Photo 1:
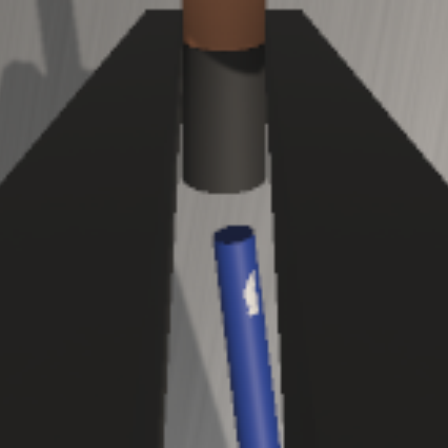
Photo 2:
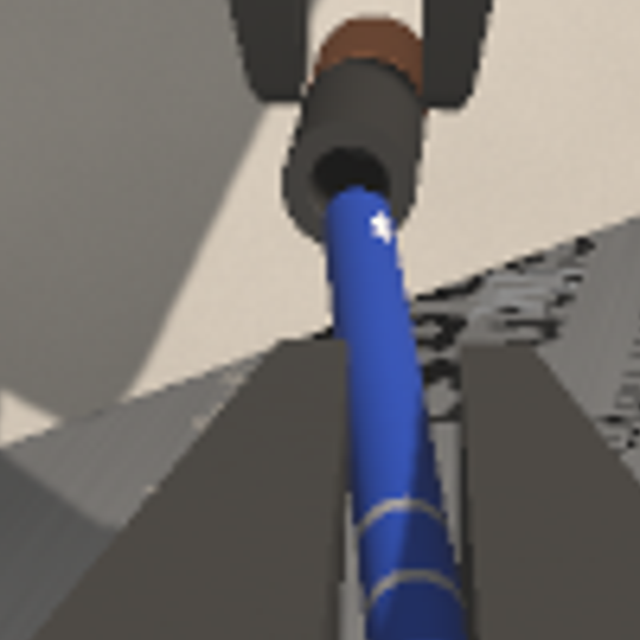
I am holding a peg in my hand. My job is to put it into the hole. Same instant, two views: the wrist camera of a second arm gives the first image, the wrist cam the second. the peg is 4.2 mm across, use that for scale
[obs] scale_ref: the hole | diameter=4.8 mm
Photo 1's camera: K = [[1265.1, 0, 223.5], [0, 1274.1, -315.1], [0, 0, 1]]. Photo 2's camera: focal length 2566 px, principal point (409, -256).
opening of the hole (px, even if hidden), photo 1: (223, 176)
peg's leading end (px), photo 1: (233, 234)
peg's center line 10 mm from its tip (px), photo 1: (245, 334)
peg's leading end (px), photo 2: (356, 223)
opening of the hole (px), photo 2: (348, 186)
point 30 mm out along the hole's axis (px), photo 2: (304, 389)
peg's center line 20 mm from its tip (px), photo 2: (376, 356)
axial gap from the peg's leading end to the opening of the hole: 5.8 mm
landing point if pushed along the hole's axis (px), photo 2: (363, 189)
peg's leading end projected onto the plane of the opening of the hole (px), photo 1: (233, 175)
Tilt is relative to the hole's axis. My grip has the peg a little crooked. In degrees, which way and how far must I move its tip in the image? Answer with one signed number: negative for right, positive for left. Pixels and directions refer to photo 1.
-7°
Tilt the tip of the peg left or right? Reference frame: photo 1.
Right
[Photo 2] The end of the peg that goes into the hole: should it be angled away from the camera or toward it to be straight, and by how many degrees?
Toward the camera, 2°
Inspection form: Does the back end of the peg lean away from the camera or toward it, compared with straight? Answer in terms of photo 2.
The back end leans 2° toward the camera.
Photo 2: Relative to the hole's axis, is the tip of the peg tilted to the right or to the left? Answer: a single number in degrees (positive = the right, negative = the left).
-7
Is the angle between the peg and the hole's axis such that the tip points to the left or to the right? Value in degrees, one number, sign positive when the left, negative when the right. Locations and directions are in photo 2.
7
